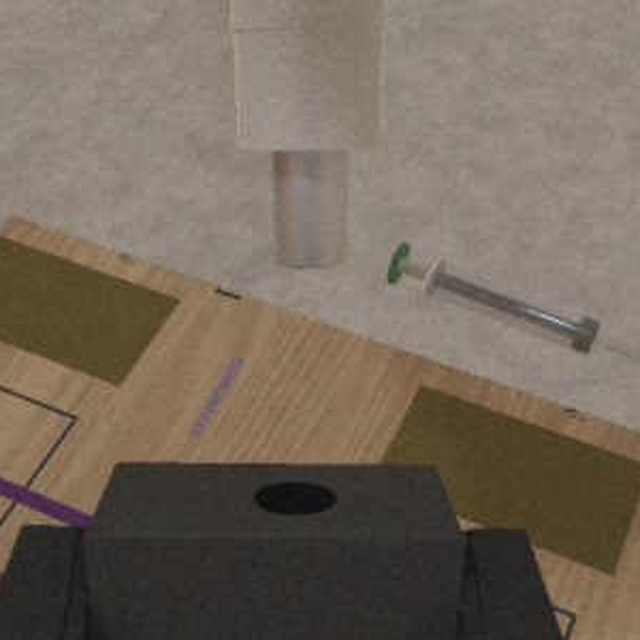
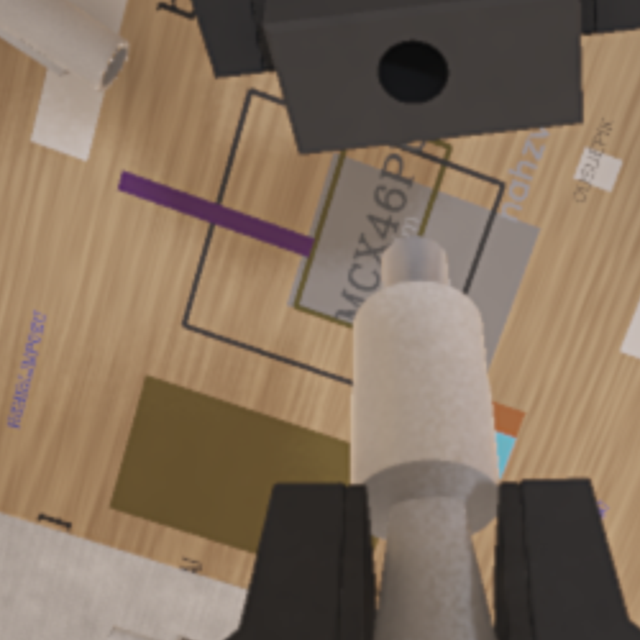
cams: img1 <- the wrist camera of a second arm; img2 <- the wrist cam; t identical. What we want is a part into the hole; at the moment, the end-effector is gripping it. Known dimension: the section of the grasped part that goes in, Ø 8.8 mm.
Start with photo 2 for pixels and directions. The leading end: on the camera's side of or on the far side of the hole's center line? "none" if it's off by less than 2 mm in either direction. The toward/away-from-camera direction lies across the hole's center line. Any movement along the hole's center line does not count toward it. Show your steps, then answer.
Photo 2: leading end at [414, 259], hole at [413, 73]
Photo 1: leading end at [310, 263], hole at [295, 497]
Let g be the gap along the axis, d the offset away from photo 2's camera, and s the offset to the right in photo 2
s ≈ 0.0 mm
In photo 2 it looks 23.6 mm out along the axis: 0.54 g + 0.84 d = 23.6
In photo 1 it looks 28.1 mm out along the axis: 0.91 g + 0.4 d + 0.05 s = 28.1
Solving: g = 25.8 mm, d = 11.5 mm
Answer: far side

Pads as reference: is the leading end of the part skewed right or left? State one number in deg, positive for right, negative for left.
-2

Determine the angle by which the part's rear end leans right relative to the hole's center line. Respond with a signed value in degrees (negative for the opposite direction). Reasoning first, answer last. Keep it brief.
Leading end at [414, 259]
50 mm back along its center line: [430, 579]
If it were straight, that would be at [415, 575]
The difference has a component of 15.0 px right
At about 9.36 px/mm, that's 15.0 / 9.36 = 1.6 mm
Its rear end leans asin(1.6 / 50) = 2° that way, so its leading end points left
Answer: 2

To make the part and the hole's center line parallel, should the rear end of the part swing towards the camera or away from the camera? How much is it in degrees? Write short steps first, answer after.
Leading end at [414, 259]
50 mm back along its center line: [430, 579]
If it were straight, that would be at [415, 575]
The difference has a component of 3.6 px away from the camera
At about 4.98 px/mm, that's 3.6 / 4.98 = 0.7 mm
Its rear end leans asin(0.7 / 50) = 1° that way, so its leading end points towards the camera
Answer: towards, 1°
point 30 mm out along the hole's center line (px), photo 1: [299, 239]
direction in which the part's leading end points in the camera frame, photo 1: [0.01, 0.90, 0.43]
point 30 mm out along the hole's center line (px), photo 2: [413, 211]
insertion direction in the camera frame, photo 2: [-0.04, -0.79, 0.61]
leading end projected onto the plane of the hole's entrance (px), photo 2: [413, 143]
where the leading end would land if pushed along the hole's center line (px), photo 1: [306, 462]
